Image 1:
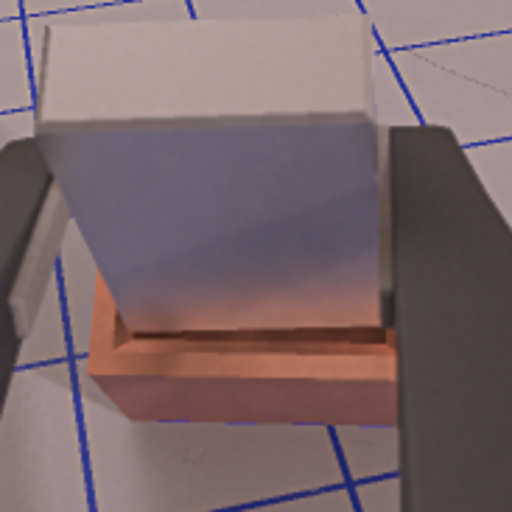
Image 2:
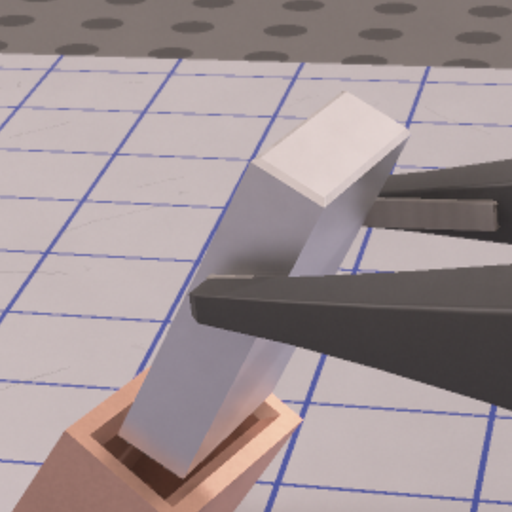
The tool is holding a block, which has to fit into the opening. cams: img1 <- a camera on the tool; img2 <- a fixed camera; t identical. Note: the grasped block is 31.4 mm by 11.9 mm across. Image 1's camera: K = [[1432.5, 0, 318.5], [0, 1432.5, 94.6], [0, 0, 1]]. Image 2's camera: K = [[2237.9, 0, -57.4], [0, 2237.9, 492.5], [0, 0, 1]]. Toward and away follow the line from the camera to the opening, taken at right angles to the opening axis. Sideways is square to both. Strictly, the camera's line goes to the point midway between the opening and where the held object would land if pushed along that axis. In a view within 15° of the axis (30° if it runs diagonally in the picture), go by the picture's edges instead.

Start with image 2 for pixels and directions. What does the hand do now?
Tilt the block's tail end 7 deg to the right, pivoting on its leading end. Turn it 2 deg clockwise, as seen from its tail end. Then slide it straight in.

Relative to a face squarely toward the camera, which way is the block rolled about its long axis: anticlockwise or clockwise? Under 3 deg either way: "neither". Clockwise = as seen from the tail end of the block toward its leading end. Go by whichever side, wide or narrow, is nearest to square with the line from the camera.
Clockwise

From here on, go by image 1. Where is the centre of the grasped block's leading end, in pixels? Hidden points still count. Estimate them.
(257, 286)

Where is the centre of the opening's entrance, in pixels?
(259, 288)

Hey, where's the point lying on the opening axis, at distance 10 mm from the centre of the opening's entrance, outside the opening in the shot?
(251, 265)

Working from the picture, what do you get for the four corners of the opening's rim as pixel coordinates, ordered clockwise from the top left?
(137, 239), (387, 242), (386, 340), (129, 335)

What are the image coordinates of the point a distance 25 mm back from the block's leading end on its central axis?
(236, 198)

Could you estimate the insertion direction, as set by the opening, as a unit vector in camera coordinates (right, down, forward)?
[0.06, 0.40, 0.92]

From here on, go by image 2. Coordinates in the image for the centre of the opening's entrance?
(188, 424)

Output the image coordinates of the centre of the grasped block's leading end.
(194, 417)

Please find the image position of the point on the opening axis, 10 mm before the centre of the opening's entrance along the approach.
(218, 381)

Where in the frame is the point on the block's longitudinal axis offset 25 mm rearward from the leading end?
(258, 293)

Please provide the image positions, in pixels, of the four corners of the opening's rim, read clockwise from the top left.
(105, 438), (206, 361), (266, 411), (169, 493)

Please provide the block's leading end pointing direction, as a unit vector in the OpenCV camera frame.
[-0.30, 0.71, 0.64]

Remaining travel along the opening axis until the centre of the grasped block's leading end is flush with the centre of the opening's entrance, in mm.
1.8 mm

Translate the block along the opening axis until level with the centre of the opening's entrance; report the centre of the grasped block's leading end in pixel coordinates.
(189, 425)

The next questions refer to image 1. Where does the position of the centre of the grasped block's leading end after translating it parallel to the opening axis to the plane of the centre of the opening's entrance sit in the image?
(259, 290)

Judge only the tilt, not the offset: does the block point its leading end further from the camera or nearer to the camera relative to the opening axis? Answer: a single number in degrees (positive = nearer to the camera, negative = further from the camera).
6

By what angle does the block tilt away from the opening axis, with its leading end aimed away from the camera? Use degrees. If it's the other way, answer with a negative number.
-6
